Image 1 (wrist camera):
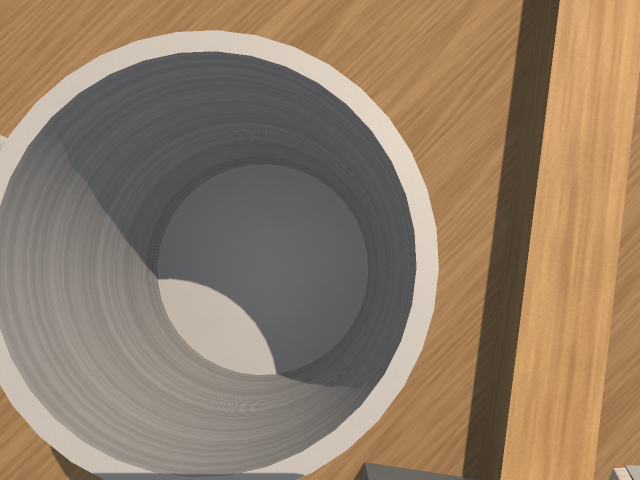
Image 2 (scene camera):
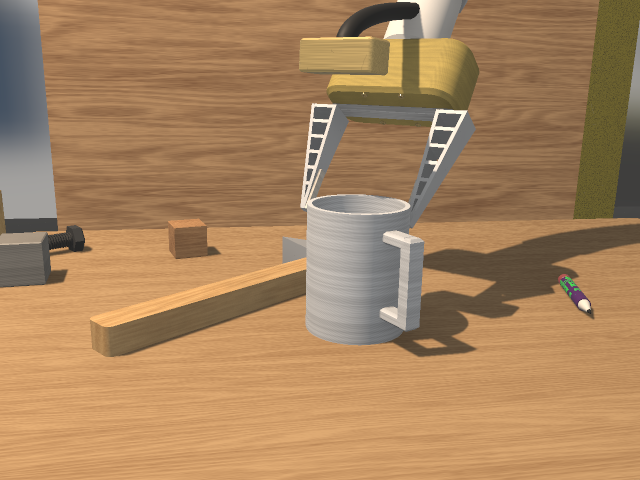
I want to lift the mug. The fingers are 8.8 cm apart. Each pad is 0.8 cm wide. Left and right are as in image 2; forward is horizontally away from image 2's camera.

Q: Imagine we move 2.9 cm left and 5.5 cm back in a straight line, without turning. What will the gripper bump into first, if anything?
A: The mug
